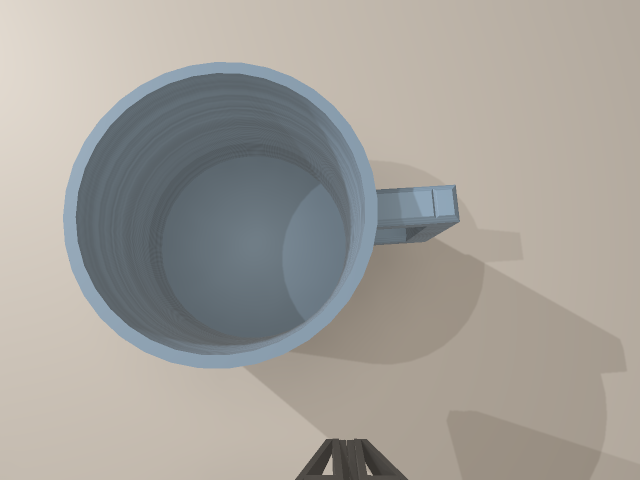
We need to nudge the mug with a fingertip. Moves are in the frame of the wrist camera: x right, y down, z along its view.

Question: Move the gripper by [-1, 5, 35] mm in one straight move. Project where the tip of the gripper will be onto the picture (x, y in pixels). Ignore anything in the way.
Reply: [338, 415]

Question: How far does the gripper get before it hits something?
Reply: All the way

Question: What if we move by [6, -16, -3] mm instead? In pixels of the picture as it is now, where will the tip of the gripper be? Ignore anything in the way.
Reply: [370, 391]

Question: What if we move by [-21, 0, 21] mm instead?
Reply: [278, 415]

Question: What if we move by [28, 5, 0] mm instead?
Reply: [447, 462]

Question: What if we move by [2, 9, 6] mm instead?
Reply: [352, 468]

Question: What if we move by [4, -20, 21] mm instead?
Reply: [355, 354]

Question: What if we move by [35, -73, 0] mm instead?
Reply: [475, 176]

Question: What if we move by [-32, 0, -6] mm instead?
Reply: [225, 456]
